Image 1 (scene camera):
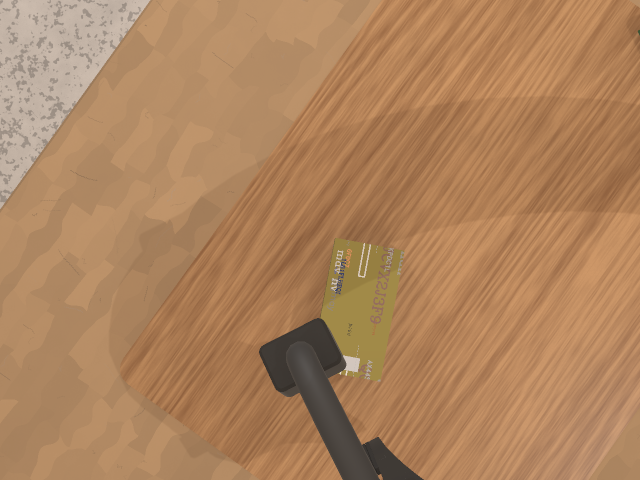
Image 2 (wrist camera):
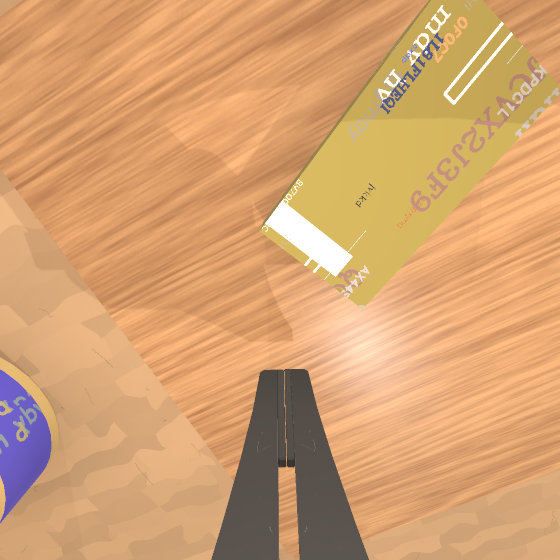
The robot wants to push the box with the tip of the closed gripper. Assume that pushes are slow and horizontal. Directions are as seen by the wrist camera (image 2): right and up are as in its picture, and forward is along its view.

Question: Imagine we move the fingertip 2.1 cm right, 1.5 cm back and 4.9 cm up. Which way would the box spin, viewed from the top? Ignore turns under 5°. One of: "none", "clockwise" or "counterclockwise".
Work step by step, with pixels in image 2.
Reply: The push goes from [284, 373] to [345, 245].
In image 2, it goes mostly up.
The center of mass is at [384, 167].
The push's line passes through the center of mass.
Pushing up, through the center of mass, slides it with almost no turn.
Answer: none
